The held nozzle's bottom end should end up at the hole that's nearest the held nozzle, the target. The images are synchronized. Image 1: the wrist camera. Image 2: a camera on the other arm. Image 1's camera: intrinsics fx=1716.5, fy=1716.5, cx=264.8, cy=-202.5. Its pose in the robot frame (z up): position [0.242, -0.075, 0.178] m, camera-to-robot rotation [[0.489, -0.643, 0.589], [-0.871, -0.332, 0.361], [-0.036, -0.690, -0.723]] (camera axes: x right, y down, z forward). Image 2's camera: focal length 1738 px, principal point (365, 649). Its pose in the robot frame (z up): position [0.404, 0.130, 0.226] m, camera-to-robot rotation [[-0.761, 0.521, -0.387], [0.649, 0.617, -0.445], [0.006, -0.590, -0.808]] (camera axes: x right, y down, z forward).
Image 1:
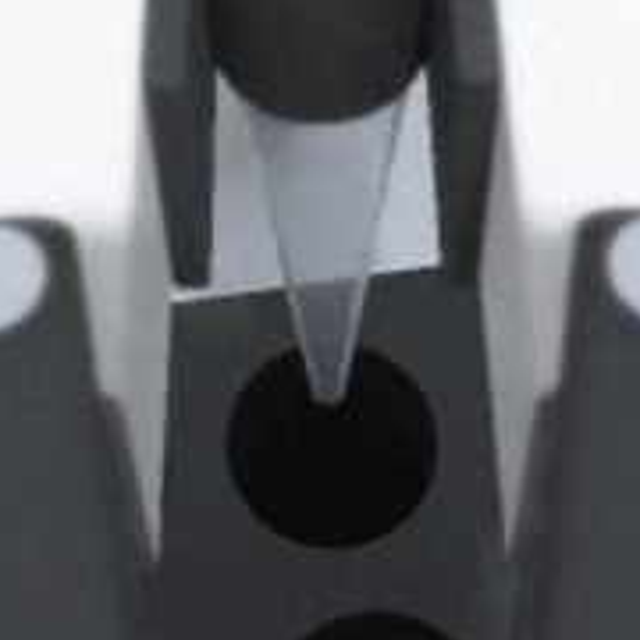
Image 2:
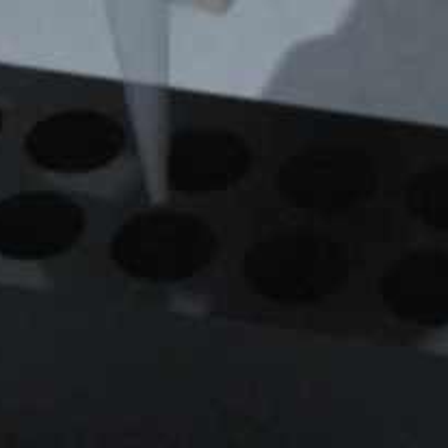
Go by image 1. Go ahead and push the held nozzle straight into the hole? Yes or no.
Yes. It's lined up and straight, so slide it straight in.
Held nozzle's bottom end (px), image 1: (328, 390)
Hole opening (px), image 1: (331, 440)
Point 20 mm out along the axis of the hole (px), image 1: (329, 320)
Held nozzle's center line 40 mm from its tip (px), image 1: (321, 84)
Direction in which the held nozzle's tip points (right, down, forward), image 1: [0.04, 0.69, 0.72]
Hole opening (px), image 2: (163, 245)
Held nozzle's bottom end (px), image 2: (159, 199)
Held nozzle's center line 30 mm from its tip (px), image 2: (139, 24)
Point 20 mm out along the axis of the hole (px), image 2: (151, 138)
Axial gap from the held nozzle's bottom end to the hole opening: 8.9 mm
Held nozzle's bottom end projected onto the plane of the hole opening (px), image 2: (164, 246)
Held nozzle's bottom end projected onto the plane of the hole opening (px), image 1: (329, 440)
